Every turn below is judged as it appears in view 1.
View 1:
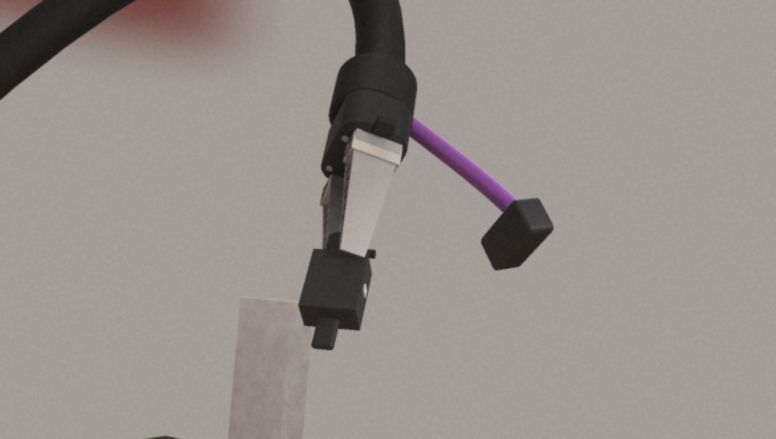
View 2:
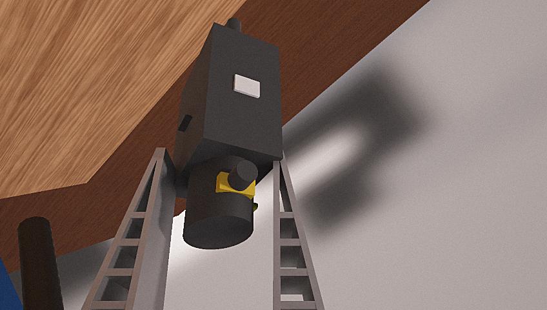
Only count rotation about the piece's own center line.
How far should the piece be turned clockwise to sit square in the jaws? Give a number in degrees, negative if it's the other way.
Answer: 27
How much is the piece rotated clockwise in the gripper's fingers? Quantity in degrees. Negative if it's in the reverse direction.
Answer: -27
